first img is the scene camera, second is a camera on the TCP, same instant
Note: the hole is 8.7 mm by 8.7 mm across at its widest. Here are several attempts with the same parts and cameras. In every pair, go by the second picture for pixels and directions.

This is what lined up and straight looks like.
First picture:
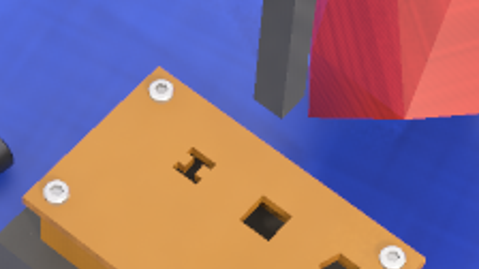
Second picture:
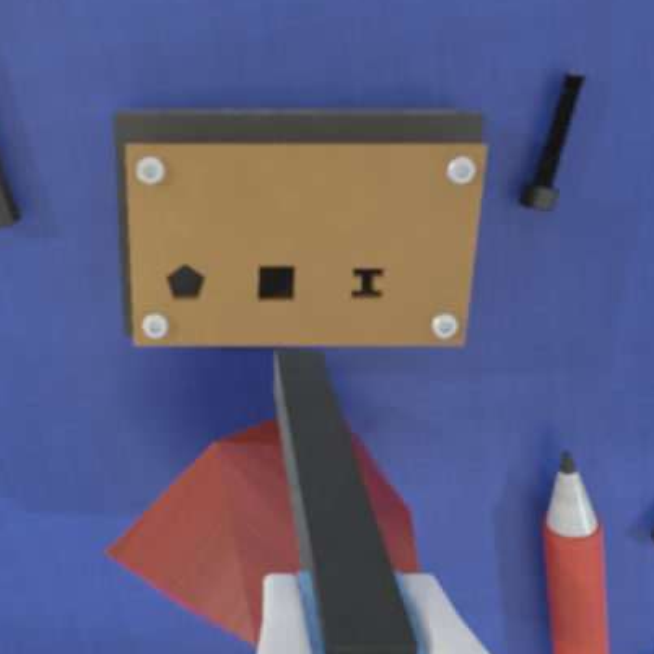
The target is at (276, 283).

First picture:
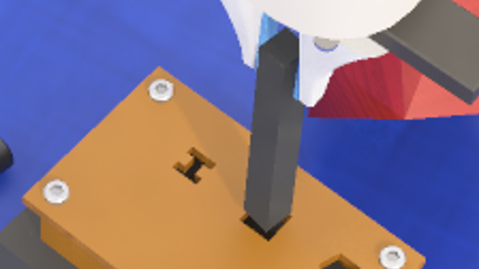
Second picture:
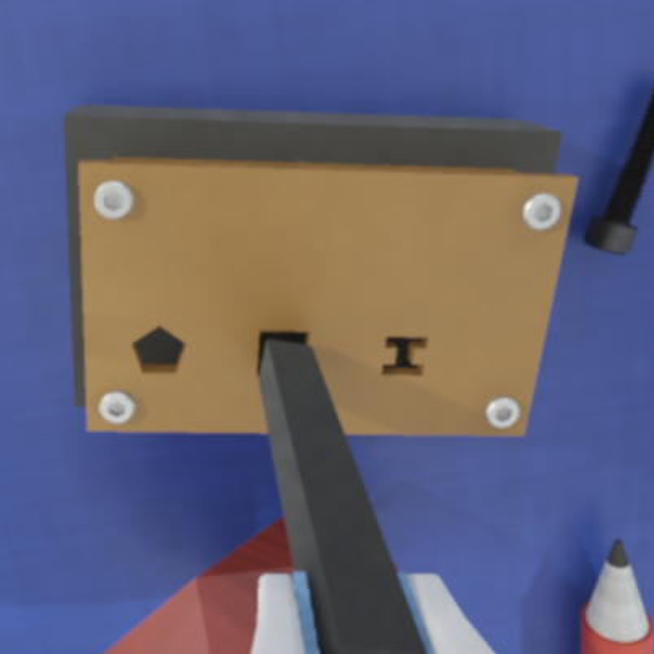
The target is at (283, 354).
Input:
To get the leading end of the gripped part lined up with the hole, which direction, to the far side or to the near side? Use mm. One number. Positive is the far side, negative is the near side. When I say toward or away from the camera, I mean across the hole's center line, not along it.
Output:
-0.4

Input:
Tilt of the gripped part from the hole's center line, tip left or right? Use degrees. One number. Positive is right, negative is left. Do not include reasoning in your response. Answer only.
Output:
0

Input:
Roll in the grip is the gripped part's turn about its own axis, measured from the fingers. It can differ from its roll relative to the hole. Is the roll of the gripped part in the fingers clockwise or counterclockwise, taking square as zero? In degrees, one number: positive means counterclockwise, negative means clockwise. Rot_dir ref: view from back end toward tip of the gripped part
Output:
-10
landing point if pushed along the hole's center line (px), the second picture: (282, 356)
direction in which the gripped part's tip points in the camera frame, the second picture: [-0.04, -0.36, 0.93]
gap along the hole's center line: 2.2 mm

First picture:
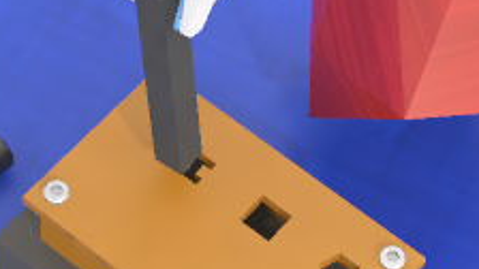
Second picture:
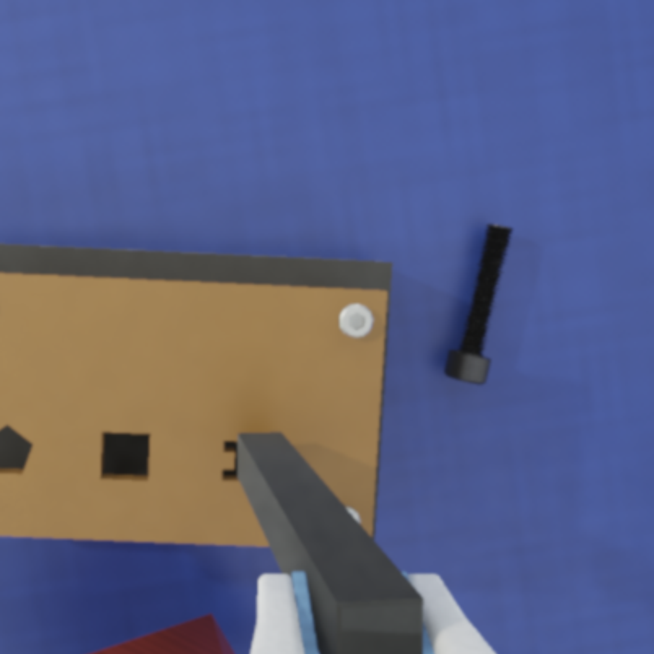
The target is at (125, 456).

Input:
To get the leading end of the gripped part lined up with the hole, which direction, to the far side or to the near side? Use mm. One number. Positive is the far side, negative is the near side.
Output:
4.1

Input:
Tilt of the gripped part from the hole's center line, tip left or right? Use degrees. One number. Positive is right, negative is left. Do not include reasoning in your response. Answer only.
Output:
-5

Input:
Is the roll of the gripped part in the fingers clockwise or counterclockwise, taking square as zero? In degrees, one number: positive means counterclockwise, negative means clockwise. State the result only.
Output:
0
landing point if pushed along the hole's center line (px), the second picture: (257, 447)
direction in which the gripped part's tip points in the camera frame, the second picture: [-0.11, -0.05, 0.99]
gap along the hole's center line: 4.5 mm
